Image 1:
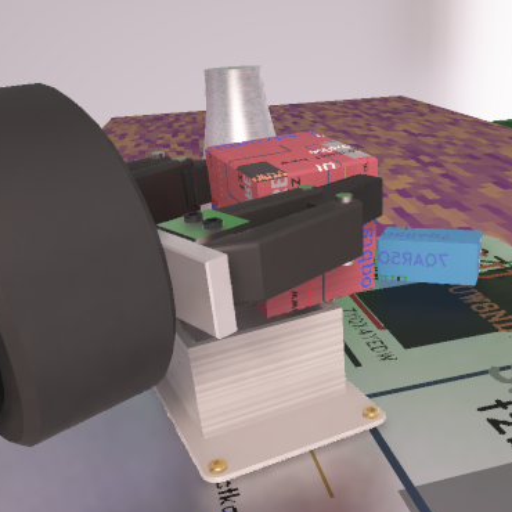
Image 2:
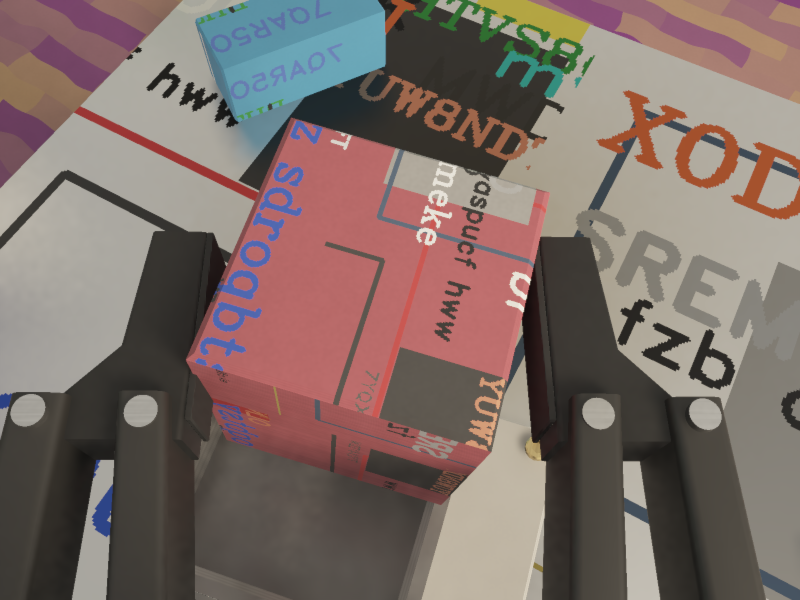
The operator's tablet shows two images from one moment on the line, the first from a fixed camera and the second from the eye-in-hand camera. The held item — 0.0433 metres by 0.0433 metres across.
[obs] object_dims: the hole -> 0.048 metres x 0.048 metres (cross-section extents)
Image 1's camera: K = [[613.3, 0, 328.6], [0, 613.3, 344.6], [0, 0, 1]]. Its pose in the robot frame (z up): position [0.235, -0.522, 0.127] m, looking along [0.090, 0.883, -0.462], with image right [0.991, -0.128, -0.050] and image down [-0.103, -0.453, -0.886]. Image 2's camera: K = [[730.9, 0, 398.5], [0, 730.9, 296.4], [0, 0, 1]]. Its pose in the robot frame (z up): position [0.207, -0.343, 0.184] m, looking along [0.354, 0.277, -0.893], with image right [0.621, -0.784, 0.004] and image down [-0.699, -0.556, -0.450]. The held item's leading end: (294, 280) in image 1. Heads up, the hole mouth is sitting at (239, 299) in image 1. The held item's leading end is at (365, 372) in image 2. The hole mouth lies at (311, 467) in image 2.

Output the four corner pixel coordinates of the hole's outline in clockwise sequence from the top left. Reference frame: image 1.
(159, 293), (272, 268), (326, 306), (196, 340)
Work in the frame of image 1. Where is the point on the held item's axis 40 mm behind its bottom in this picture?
(289, 176)
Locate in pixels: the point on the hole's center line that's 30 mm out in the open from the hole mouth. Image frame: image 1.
(229, 221)
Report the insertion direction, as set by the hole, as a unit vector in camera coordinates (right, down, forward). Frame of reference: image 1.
[0.05, 0.89, 0.46]
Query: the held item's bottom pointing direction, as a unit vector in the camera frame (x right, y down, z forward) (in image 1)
[0.01, 0.84, 0.54]
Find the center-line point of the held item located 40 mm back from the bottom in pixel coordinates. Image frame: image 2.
(378, 290)
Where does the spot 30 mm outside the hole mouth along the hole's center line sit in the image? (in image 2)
(292, 422)
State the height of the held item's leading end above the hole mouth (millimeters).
4.2 mm
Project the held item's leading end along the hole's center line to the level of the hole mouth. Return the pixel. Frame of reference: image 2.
(366, 379)
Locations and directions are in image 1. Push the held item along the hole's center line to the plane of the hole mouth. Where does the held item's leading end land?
(295, 291)
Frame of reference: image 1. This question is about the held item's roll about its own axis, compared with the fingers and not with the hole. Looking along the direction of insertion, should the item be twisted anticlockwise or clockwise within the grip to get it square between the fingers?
anticlockwise
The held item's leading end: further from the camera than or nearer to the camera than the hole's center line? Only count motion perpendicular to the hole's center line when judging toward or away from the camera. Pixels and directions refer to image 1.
further
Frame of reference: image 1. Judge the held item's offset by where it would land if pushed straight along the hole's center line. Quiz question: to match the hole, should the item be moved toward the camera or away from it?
Toward it
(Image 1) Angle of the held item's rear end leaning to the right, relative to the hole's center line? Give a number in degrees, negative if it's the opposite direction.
1
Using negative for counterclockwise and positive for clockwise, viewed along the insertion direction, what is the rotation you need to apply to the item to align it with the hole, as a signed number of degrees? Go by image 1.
+2°
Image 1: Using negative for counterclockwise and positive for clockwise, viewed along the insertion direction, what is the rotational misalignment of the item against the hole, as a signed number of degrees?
-2°
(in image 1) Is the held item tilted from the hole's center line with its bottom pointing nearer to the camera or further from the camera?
further
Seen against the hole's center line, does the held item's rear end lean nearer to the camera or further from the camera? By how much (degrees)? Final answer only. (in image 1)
nearer, 5 deg
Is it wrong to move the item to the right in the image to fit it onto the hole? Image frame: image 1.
Yes
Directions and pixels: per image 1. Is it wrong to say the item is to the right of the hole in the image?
No
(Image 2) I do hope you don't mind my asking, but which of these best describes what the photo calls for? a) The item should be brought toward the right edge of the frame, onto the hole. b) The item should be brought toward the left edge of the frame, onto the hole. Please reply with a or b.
b
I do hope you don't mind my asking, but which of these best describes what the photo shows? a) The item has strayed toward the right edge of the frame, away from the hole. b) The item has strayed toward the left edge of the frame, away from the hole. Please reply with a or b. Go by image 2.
a
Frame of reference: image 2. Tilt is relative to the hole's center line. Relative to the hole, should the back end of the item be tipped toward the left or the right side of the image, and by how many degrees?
Toward the left side, 4 degrees
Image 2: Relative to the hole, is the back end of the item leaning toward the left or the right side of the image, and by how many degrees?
Toward the right side, 4 degrees
